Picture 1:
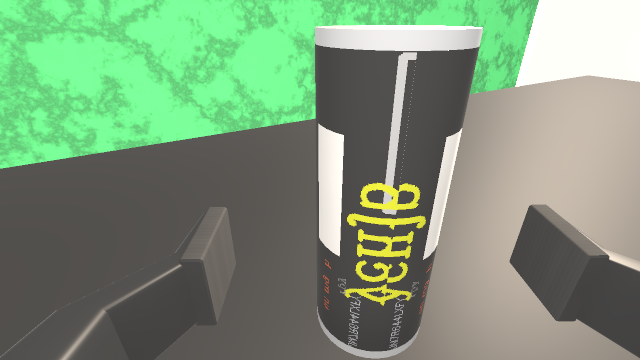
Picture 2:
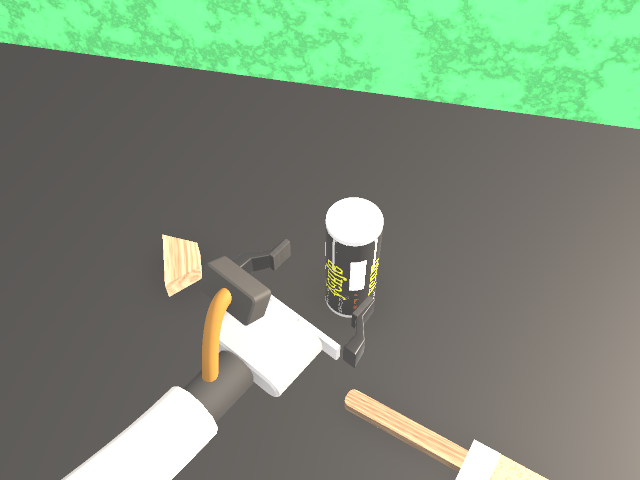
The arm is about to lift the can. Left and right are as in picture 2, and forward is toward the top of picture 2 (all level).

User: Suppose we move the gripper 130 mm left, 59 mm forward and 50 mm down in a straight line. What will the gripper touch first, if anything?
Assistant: The trapezoidal wooden block
